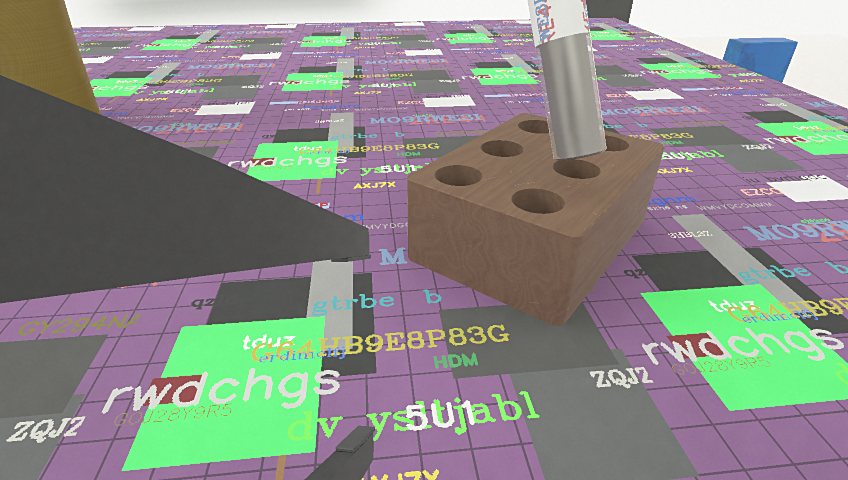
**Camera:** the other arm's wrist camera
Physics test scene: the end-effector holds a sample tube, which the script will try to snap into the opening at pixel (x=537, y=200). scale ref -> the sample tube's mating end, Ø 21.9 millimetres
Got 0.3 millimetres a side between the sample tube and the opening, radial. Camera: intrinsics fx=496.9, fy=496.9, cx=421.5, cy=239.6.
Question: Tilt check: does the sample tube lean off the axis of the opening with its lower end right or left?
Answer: right
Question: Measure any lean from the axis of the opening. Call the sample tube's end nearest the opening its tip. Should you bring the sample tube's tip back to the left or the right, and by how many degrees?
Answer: The left, 18.1°
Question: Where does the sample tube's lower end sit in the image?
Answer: [579, 155]
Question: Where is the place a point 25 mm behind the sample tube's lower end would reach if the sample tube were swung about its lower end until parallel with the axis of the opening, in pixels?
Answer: [590, 97]
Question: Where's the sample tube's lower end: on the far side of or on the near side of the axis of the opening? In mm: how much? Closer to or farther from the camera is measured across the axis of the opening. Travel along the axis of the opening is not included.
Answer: 16.1 mm to the far side
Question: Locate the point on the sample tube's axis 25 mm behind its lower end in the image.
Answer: [570, 96]
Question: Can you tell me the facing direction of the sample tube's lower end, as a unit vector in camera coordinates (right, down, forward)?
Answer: [0.22, 0.95, 0.21]
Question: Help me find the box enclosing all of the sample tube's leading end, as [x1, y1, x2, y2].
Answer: [556, 150, 604, 160]
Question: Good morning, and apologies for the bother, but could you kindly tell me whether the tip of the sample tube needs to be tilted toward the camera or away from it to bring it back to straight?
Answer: Away
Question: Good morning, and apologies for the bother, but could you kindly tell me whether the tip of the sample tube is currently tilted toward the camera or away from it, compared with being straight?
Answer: Toward
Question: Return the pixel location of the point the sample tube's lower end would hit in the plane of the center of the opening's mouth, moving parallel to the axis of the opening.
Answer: [573, 188]
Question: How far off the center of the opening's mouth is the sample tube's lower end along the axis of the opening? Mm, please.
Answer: 15.8 mm
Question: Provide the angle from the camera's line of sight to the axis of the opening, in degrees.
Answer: 62.4
